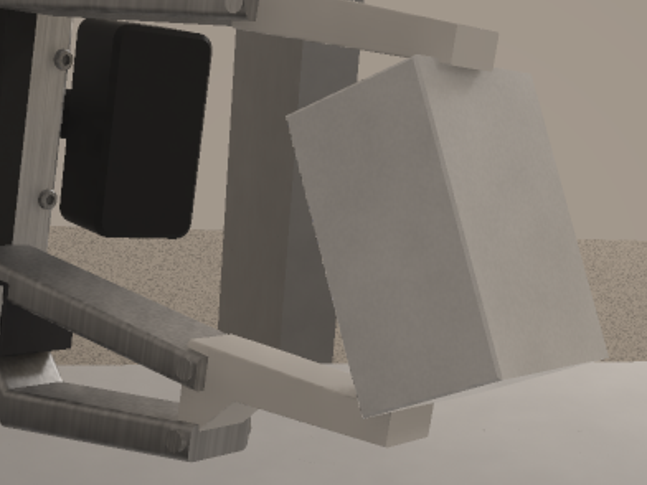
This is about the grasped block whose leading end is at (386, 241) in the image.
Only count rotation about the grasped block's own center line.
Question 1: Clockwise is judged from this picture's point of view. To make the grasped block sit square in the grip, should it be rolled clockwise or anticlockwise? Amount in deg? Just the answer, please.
Clockwise, 29 degrees
